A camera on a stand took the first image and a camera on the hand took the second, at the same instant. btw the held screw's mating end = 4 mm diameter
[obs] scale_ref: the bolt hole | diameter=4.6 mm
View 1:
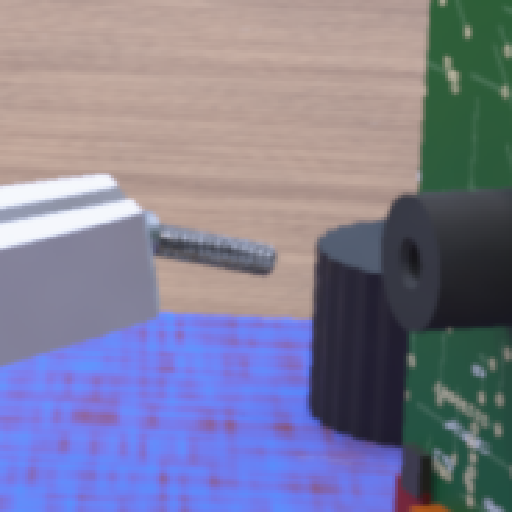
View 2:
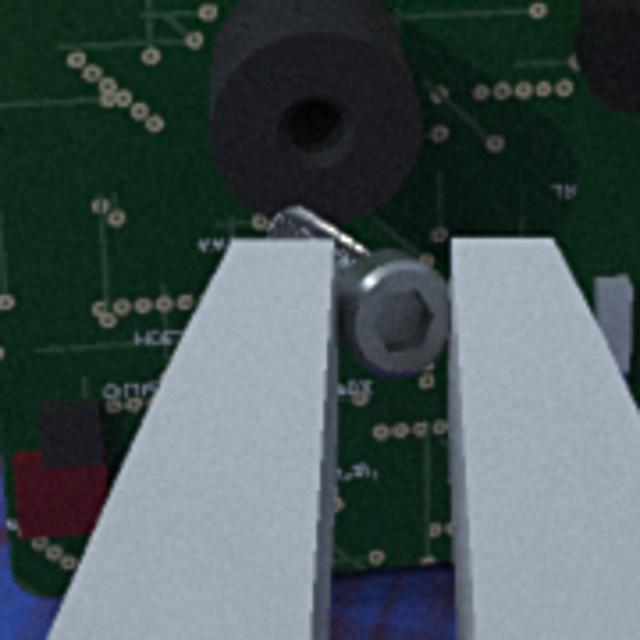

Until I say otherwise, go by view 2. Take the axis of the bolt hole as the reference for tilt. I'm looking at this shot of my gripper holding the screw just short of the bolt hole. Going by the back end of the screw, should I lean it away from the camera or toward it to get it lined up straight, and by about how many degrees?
Away from the camera, 15°
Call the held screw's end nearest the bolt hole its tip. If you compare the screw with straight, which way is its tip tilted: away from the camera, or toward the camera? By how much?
Away from the camera, 15 degrees
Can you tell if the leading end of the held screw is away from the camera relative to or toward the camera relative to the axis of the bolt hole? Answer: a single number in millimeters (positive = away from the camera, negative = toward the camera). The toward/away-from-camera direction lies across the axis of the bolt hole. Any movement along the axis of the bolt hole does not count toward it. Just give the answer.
-1
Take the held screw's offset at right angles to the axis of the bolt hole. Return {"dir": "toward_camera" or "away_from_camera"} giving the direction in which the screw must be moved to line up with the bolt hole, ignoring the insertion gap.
{"dir": "away_from_camera"}
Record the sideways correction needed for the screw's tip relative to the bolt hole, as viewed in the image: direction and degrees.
Right, 15°
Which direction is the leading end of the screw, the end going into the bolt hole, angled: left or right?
left
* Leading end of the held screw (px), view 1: (266, 260)
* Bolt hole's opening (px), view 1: (409, 262)
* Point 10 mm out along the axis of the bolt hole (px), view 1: (333, 267)
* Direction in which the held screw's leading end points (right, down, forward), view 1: [0.84, 0.17, 0.52]
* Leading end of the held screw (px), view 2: (294, 236)
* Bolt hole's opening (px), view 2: (316, 131)
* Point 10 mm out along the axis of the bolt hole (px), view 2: (324, 189)
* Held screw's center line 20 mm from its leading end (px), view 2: (390, 310)
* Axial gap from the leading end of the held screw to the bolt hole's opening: 18 mm
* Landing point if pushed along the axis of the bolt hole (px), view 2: (285, 126)
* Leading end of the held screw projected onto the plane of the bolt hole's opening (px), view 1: (401, 252)
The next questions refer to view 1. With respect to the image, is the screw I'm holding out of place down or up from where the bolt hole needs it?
up
